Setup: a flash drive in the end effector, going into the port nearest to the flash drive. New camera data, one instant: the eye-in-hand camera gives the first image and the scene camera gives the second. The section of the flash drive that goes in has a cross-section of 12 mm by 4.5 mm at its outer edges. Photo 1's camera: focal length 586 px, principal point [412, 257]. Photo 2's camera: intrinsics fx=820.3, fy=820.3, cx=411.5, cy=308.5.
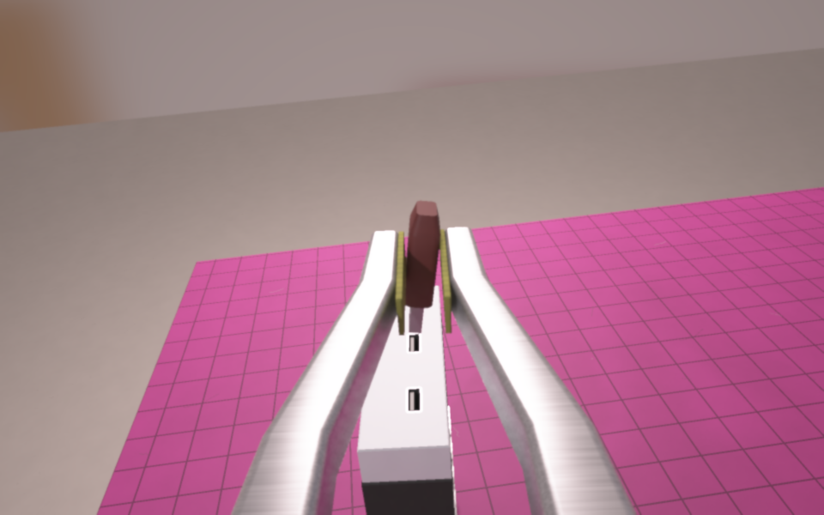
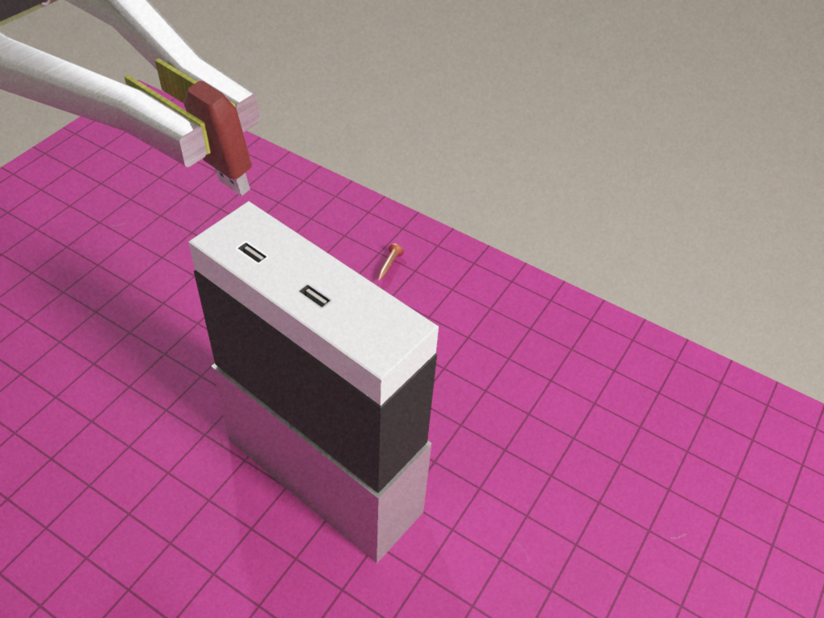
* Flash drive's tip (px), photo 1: [414, 323]
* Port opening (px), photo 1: [414, 399]
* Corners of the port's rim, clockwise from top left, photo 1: [407, 388], [420, 388], [420, 411], [407, 411]
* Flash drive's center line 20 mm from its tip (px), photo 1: [419, 274]
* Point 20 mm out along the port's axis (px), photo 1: [410, 359]
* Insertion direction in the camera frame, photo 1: [0.07, 0.86, 0.51]
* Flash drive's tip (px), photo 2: [234, 185]
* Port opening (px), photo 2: [252, 252]
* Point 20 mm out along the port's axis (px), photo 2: [246, 215]
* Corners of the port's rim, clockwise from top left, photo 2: [236, 248], [245, 241], [267, 256], [258, 263]
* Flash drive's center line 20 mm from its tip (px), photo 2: [222, 146]
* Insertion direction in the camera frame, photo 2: [-0.04, 0.65, 0.76]
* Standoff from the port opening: 36.7 mm
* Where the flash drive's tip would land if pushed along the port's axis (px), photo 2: [245, 255]
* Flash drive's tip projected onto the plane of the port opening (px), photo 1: [421, 400]
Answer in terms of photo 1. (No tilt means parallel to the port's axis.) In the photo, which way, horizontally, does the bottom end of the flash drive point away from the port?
Left
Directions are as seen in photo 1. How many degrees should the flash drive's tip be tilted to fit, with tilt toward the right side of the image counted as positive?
9°
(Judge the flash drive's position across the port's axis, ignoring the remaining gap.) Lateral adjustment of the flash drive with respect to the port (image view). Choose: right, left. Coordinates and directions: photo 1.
Left
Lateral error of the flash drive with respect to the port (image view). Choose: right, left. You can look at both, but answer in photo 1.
Right
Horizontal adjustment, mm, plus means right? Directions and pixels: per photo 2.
2.7 mm
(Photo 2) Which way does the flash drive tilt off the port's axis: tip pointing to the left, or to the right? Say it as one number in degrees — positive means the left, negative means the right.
-6
